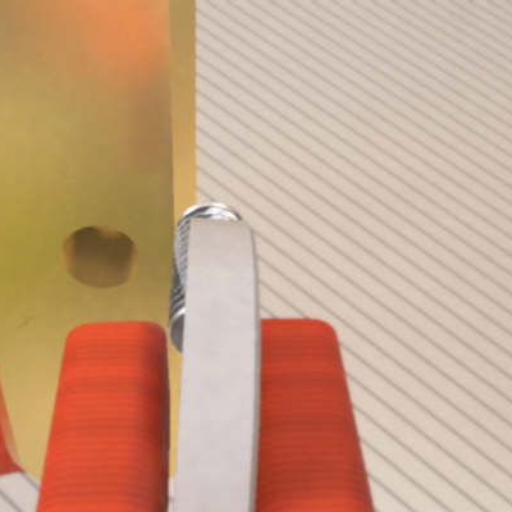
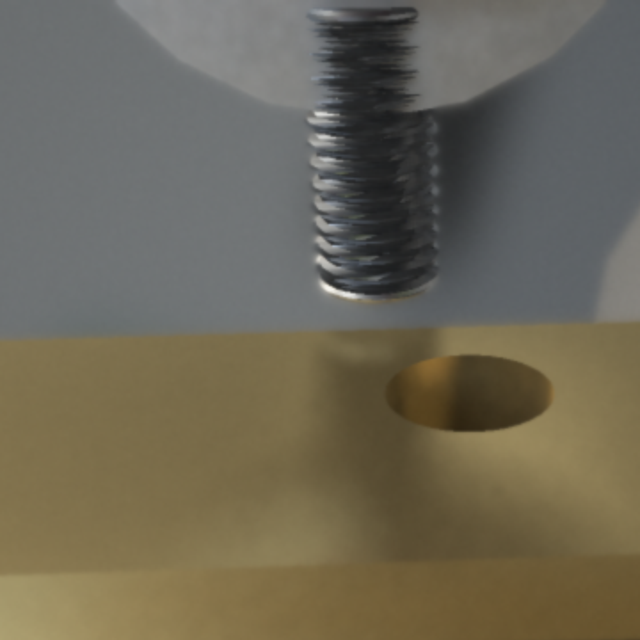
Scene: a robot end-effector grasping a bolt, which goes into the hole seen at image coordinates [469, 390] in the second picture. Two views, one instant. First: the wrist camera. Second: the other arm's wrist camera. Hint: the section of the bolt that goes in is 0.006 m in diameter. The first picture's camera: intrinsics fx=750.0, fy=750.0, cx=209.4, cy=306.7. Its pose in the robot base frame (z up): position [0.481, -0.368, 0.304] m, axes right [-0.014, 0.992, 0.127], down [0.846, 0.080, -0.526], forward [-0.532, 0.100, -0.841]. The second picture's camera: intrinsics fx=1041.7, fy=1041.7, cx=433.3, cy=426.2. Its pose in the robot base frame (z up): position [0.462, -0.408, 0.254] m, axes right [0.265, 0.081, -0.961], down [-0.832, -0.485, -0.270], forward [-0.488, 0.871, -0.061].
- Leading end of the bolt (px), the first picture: [211, 229]
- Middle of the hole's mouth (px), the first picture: [100, 257]
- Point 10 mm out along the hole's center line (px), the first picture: [89, 338]
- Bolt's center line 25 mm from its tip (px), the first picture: [206, 486]
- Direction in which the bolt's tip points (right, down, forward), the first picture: [0.01, -0.66, 0.75]
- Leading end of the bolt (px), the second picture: [378, 280]
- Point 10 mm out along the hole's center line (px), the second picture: [469, 138]
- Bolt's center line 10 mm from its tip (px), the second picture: [368, 62]
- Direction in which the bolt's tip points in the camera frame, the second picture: [0.01, 0.86, 0.52]
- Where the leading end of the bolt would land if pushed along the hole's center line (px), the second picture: [379, 303]
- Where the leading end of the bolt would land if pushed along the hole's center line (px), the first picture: [210, 222]
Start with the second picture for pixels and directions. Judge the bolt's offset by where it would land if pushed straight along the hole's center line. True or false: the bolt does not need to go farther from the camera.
True
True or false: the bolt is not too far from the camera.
False
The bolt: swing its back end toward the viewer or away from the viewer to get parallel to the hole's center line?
Away
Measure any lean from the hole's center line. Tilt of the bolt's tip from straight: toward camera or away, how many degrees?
Away, 2.0°
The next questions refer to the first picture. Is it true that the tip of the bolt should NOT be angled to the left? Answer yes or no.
no
